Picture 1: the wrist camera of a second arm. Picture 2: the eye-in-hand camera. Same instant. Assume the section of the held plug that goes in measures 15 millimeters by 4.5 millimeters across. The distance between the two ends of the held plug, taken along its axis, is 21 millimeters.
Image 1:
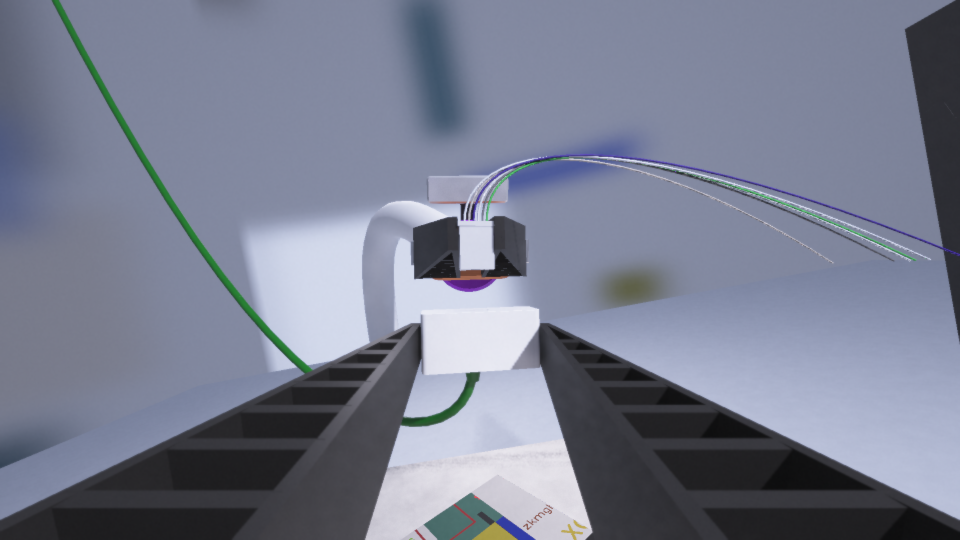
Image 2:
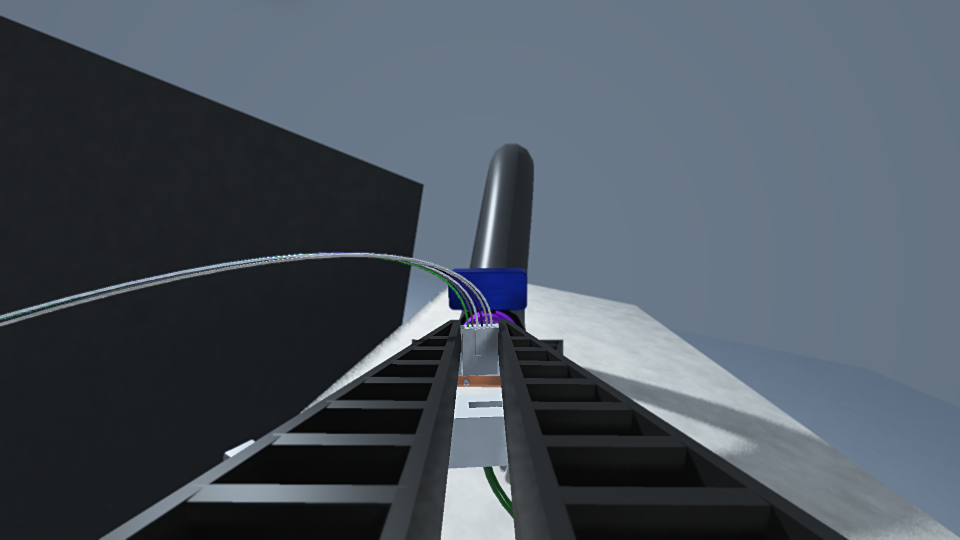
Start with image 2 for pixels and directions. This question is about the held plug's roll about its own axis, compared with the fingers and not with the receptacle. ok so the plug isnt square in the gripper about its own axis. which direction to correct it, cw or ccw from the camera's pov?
cw
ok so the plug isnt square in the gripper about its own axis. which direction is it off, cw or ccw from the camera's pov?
ccw
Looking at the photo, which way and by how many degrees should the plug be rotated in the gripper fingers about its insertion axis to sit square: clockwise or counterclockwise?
clockwise, 7.7°
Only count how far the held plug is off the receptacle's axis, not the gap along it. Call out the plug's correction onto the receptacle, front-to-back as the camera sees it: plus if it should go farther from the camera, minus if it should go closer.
+4 mm
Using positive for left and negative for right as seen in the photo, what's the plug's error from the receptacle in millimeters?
+3 mm
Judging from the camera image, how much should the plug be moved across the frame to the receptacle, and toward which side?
3 mm toward the right
